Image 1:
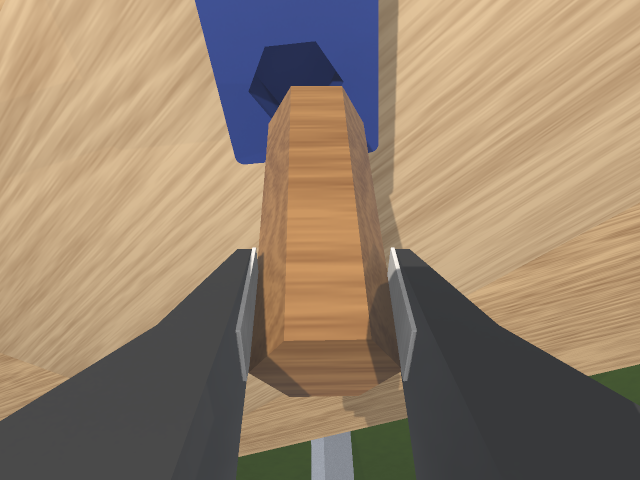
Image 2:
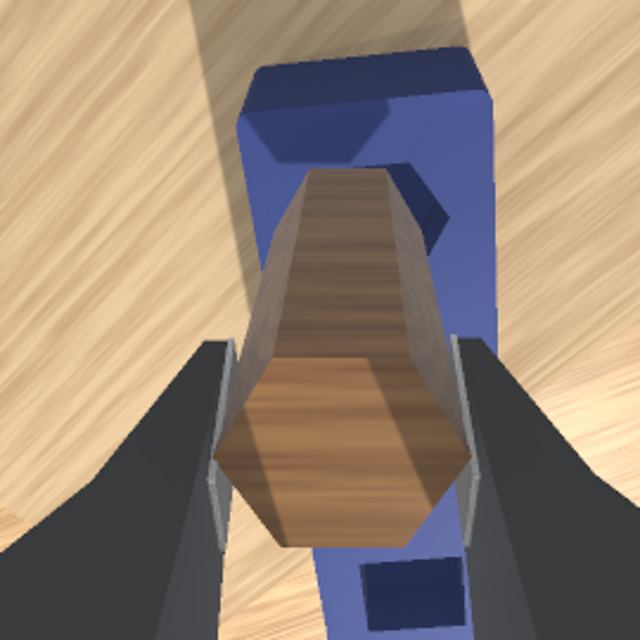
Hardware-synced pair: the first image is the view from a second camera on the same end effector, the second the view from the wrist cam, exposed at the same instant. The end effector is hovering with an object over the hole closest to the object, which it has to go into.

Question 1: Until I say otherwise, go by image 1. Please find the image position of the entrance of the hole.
[295, 86]

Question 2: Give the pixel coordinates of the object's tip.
[316, 123]

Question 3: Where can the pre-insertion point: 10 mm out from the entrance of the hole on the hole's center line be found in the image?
[295, 98]

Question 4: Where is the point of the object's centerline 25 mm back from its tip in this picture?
[317, 169]

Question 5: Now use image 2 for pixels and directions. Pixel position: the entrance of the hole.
[377, 224]

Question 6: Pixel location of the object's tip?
[348, 231]

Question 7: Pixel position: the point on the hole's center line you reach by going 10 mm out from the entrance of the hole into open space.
[378, 242]

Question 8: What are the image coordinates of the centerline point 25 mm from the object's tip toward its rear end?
[346, 270]

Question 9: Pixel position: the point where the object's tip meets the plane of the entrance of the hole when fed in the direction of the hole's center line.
[348, 201]

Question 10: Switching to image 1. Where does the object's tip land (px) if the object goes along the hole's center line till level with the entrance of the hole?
[315, 102]

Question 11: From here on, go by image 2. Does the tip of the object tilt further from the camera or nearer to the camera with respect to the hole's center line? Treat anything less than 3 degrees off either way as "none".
further

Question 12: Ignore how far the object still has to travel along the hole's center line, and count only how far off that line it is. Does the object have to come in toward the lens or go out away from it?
out

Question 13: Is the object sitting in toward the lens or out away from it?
in

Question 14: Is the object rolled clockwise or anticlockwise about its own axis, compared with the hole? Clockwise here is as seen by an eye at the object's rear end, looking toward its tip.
clockwise

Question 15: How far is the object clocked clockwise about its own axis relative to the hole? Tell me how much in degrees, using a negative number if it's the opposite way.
+6

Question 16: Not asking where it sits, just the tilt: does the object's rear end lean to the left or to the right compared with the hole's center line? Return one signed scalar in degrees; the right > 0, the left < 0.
0

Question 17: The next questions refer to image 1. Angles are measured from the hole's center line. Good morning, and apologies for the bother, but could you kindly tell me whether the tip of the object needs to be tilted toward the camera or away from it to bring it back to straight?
Away

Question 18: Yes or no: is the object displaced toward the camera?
No

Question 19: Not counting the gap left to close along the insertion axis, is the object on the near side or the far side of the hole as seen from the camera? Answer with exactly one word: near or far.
far
